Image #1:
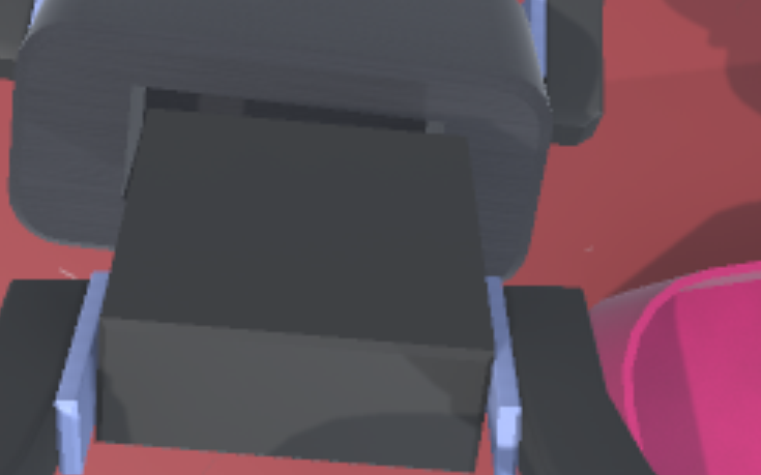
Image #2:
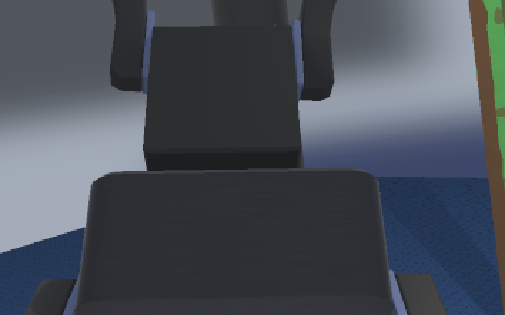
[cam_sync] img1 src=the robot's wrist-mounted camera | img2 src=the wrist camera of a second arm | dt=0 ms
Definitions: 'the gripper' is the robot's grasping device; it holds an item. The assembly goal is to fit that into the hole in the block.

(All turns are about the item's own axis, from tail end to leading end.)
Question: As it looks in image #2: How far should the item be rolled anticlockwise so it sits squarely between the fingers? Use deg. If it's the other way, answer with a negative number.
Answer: -5.3

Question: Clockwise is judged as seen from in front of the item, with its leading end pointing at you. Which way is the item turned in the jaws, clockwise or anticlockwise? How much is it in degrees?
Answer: Anticlockwise, 5.3°

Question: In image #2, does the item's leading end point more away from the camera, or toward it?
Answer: Toward

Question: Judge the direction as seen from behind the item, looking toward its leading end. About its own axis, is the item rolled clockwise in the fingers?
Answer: Yes

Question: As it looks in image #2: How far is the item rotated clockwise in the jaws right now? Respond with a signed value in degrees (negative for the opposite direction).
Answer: -5.3
